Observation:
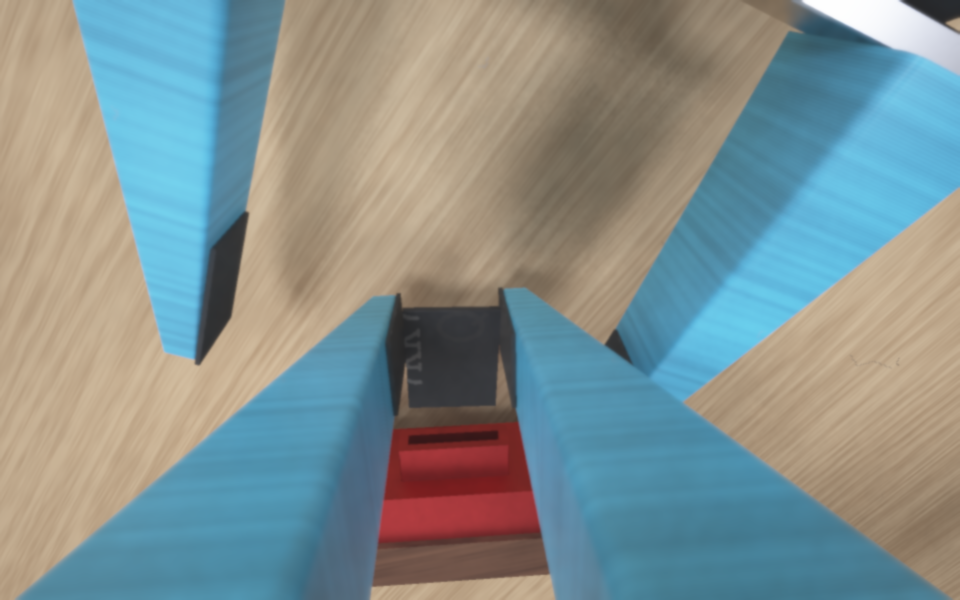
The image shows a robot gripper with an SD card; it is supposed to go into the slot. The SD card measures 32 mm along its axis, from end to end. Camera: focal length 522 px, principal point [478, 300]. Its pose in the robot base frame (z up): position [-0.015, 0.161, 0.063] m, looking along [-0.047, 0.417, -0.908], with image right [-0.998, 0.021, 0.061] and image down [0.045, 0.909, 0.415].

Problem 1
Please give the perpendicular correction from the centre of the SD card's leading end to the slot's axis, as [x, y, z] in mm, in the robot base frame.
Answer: [0.2, 0.0, 0.0]

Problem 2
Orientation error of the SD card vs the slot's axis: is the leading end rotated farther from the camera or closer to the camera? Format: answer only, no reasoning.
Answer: Farther

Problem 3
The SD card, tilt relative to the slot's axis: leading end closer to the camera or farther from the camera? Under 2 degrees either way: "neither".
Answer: Farther
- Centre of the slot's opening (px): [453, 437]
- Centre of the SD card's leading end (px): [452, 404]
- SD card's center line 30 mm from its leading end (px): [452, 315]
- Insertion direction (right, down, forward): [0.02, 0.91, 0.42]
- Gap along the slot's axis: 11.4 mm
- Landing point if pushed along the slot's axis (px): [454, 437]
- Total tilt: 8 degrees
